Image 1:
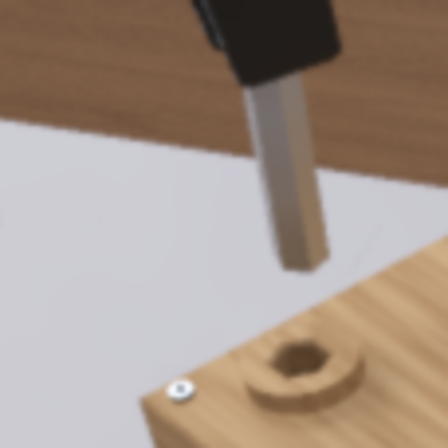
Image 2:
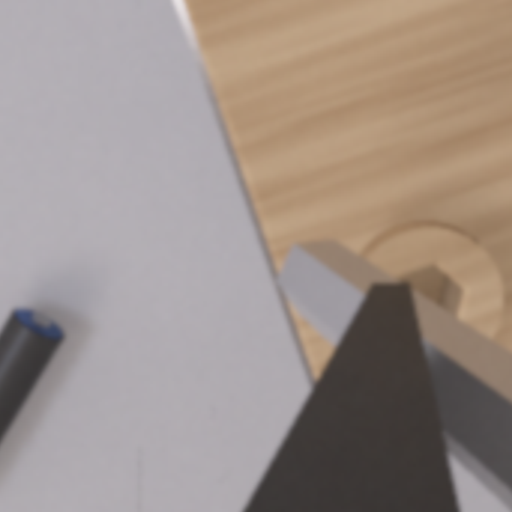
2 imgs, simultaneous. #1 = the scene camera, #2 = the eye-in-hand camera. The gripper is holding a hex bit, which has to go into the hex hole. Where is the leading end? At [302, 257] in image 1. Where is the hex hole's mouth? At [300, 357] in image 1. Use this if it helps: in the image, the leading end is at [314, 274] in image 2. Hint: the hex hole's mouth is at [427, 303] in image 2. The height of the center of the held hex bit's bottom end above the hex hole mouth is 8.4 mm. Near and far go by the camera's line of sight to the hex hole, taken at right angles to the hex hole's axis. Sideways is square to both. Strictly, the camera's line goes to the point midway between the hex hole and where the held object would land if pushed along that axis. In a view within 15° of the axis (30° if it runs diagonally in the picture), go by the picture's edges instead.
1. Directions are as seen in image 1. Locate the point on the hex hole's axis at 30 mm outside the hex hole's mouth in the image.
[257, 210]
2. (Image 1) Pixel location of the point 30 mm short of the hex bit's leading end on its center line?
[278, 122]
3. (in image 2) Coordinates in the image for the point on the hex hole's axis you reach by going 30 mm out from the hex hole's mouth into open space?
[481, 387]
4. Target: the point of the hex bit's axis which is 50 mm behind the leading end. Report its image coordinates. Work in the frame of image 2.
[478, 402]
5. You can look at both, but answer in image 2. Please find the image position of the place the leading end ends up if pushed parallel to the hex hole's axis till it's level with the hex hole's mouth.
[307, 256]
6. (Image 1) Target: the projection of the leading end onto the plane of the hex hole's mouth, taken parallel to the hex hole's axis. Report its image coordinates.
[313, 297]
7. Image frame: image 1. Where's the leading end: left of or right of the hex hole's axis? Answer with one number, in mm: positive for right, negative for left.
5.0
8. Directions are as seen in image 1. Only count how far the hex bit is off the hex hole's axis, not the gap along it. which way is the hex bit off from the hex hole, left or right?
right
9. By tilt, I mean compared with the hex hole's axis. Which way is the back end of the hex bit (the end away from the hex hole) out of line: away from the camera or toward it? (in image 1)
Toward it
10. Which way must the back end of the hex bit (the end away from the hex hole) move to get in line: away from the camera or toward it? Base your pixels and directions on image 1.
Away from the camera
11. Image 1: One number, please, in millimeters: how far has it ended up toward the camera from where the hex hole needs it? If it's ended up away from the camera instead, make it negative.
-16.0 mm
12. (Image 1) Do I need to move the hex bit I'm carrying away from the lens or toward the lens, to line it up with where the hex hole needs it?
I need to move it toward the lens.
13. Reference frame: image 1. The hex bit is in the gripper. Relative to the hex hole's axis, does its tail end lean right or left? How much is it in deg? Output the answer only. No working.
right, 4°
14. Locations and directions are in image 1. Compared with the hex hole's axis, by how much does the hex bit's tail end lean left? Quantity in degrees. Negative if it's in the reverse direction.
-4
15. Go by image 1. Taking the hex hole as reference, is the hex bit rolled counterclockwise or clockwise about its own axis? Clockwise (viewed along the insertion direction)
clockwise
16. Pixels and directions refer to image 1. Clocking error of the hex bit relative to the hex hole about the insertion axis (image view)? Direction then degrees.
CW 15 deg
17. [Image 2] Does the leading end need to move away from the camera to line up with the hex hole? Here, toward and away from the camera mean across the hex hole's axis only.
yes
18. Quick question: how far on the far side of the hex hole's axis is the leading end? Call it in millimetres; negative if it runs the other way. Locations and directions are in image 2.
-12.9
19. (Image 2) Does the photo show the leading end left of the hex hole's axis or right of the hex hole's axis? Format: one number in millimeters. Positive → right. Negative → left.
-10.7
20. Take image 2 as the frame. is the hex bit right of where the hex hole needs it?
no
